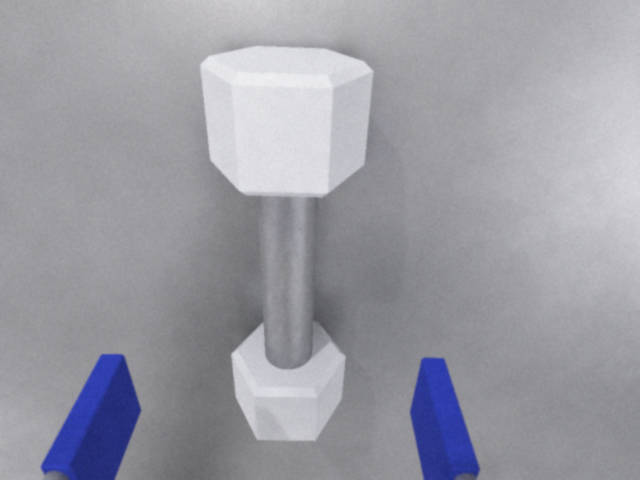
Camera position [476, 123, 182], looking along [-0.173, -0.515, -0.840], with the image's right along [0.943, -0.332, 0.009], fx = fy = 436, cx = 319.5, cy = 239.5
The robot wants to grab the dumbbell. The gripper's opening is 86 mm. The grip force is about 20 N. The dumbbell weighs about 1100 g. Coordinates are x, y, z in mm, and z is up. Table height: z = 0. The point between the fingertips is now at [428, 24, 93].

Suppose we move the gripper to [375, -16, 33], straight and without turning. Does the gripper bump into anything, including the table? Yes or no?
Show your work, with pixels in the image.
Path of the gripper's tip: [275, 384] to [217, 357]
Height above the table: 93 mm to 33 mm
After 74 mm, a finger hits the dumbbell at [318, 380].
Answer: Yes

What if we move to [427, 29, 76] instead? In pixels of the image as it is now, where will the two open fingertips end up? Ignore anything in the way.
[142, 331] and [400, 334]

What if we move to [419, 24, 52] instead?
[152, 300] and [373, 303]

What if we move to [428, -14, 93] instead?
[193, 450] and [438, 452]

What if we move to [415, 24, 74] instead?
[121, 345] and [367, 348]

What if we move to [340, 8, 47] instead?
[19, 364] and [212, 366]

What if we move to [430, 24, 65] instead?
[167, 316] and [406, 319]
